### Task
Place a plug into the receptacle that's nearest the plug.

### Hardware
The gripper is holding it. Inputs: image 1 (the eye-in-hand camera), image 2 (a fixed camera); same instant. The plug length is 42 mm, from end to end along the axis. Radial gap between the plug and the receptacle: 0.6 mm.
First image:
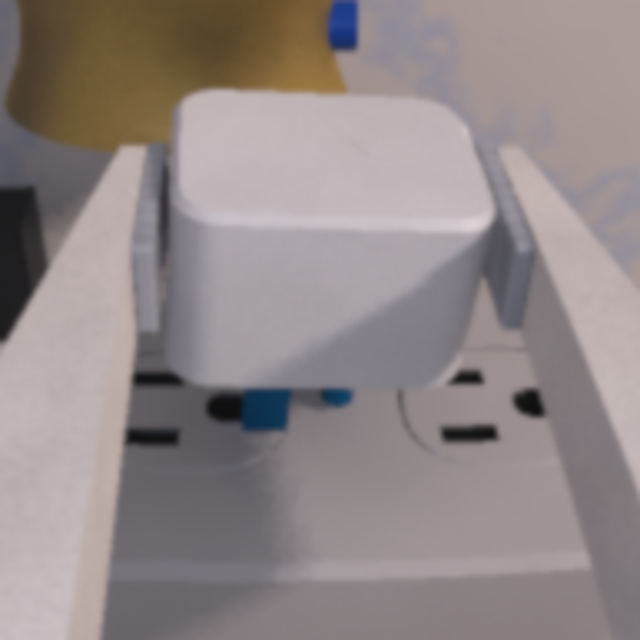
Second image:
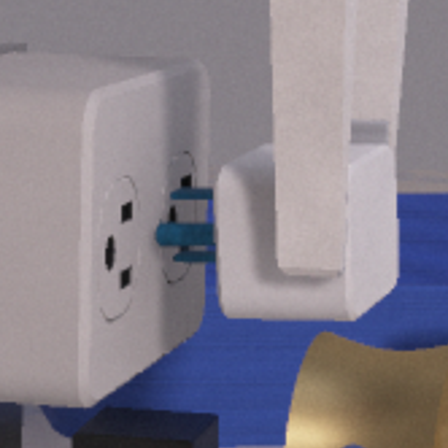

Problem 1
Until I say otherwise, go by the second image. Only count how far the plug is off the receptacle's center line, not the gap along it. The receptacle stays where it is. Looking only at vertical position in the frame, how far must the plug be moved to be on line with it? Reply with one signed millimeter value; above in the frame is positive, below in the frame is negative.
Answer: +2.5 mm
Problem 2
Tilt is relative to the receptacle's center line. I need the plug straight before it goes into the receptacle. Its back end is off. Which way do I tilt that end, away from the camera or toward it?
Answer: Away from the camera.
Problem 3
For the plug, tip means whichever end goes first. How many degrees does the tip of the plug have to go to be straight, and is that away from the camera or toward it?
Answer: 4°, toward the camera
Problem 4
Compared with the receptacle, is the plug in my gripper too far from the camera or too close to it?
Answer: It's too close to the camera.
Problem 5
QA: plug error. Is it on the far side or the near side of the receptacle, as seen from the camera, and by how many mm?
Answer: Near side, 15.6 mm
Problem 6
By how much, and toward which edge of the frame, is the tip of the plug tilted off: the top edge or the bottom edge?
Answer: 3° toward the bottom edge
